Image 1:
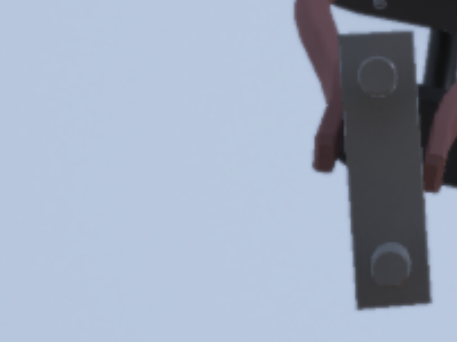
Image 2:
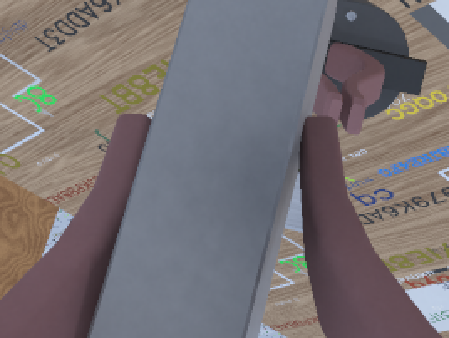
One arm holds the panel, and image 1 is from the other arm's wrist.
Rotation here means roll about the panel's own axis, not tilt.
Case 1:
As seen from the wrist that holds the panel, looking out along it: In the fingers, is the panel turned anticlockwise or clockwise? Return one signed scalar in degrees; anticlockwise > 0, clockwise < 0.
-15
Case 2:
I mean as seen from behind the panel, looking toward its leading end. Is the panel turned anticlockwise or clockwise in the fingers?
clockwise
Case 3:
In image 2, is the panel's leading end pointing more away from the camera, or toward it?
away
